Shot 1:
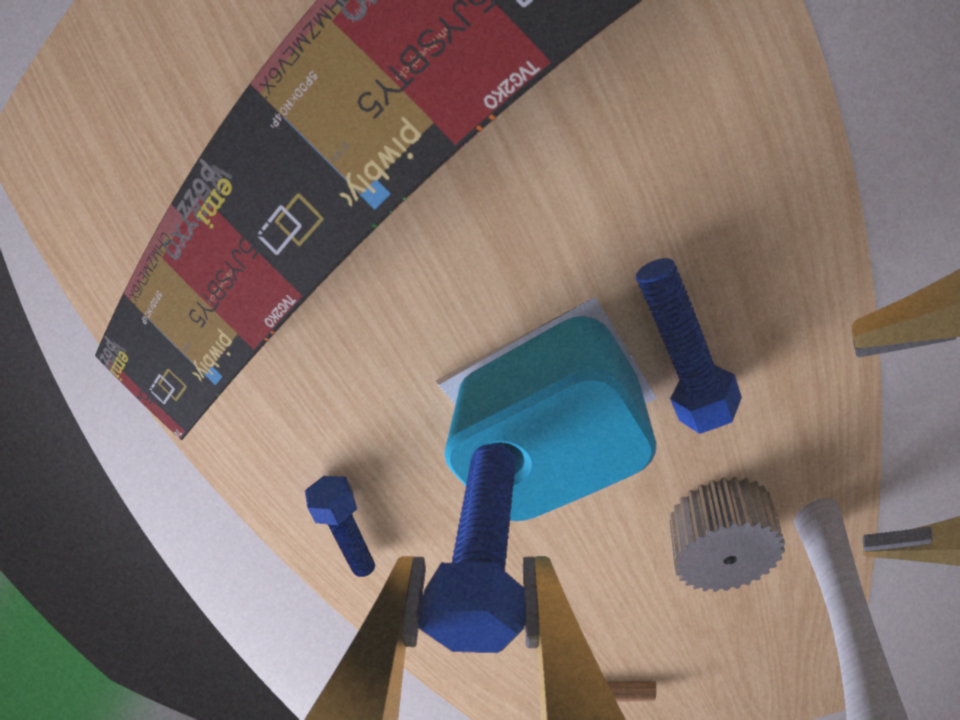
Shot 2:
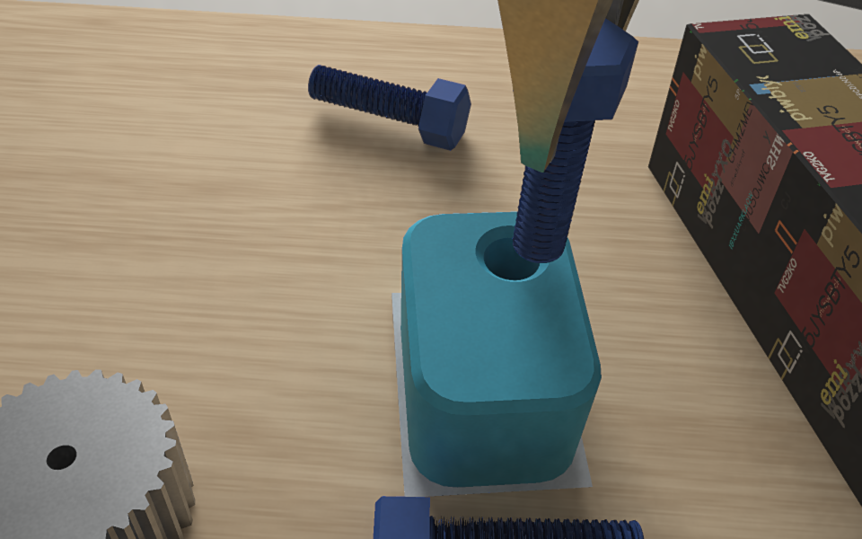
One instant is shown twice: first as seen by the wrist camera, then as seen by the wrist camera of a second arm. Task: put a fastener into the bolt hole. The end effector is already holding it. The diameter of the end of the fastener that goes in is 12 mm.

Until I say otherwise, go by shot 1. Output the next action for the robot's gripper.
Shift the fastener 2.2 mm to the right and 4.8 mm away from the viewer. Then push it straight in.
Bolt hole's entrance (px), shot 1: (501, 464)
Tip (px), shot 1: (493, 460)
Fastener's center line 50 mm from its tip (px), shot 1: (470, 621)
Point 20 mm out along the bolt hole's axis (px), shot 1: (495, 517)
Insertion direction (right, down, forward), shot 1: [0.09, -0.50, 0.86]
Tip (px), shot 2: (538, 244)
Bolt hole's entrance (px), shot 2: (512, 252)
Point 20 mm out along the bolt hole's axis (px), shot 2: (523, 188)
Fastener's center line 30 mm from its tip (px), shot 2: (559, 139)
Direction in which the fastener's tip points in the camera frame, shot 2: [-0.04, 0.66, 0.75]
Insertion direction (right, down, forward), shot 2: [-0.04, 0.65, 0.76]
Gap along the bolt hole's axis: 3.8 mm
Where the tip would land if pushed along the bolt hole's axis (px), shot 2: (536, 256)
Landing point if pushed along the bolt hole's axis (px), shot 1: (494, 450)
